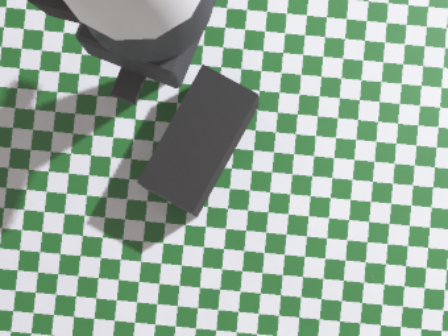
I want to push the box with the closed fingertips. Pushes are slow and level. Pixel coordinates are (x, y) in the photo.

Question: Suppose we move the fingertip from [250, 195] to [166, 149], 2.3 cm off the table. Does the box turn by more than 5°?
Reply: Yes
